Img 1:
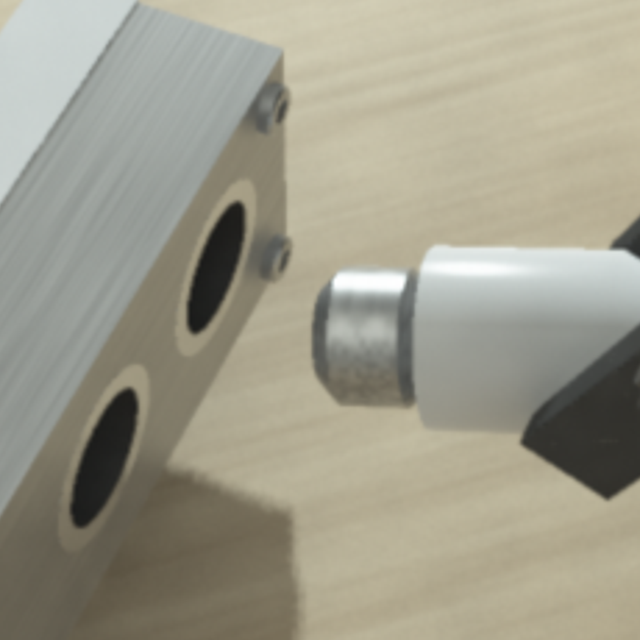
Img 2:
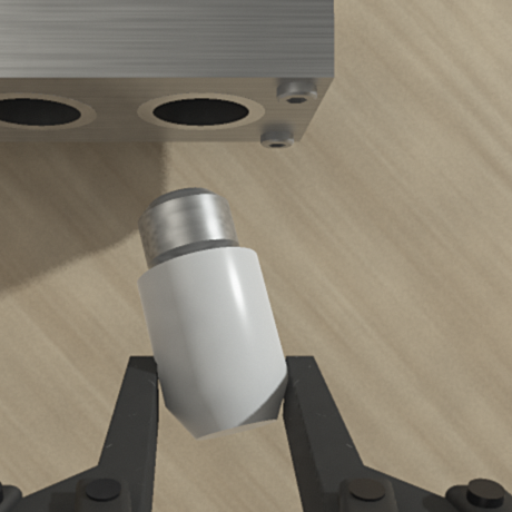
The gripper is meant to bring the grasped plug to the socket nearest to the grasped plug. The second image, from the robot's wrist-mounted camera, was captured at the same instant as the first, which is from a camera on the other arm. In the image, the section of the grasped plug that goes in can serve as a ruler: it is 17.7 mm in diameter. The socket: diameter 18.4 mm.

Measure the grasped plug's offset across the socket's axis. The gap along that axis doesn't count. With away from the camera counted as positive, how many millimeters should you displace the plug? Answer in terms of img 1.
1.9 mm

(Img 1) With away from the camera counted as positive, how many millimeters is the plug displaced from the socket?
-1.9 mm

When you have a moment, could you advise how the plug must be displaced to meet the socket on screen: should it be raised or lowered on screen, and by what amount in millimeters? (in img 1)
Raised, 3.5 mm

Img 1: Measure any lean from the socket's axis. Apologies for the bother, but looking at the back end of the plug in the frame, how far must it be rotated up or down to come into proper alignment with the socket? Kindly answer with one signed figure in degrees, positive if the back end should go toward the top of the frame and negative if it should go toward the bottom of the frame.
-17.2°
